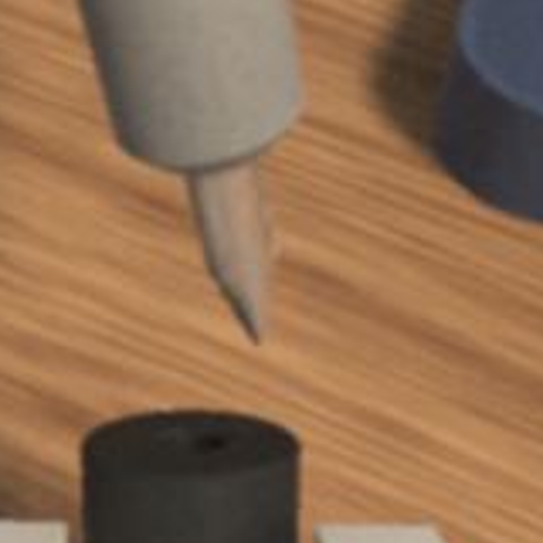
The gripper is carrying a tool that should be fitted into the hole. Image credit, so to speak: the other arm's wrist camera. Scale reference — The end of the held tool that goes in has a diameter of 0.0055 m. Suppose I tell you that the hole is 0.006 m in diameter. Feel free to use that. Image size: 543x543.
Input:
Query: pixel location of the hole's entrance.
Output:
(190, 439)
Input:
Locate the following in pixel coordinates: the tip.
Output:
(258, 342)
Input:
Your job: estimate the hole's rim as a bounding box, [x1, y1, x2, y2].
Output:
[156, 428, 225, 450]
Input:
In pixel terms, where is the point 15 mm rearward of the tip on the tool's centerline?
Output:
(223, 181)
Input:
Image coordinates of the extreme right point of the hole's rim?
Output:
(225, 439)
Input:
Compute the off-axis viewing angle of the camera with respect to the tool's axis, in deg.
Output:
52
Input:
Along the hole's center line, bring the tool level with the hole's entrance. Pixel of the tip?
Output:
(256, 455)
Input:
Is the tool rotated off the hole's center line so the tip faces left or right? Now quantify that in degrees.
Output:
11 degrees right
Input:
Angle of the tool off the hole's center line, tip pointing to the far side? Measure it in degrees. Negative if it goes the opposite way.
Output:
25
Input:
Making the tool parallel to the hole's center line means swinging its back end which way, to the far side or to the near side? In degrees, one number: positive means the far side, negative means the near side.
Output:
25
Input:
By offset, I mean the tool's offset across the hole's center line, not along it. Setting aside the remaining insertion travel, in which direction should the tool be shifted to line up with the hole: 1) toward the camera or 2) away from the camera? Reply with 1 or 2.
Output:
2
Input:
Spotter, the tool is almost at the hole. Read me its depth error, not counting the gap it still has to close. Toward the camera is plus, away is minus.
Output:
+4.1 mm
